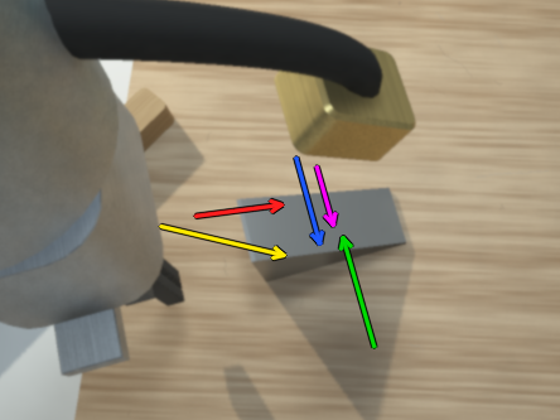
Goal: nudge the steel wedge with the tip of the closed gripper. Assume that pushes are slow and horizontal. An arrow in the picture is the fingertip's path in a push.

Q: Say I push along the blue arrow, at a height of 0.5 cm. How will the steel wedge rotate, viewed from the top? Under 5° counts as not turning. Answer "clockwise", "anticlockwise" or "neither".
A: clockwise
